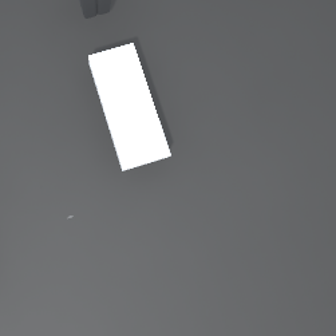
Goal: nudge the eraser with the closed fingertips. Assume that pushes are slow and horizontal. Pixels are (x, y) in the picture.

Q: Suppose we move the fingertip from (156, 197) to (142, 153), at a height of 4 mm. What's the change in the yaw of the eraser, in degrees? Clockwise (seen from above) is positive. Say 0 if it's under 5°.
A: 0
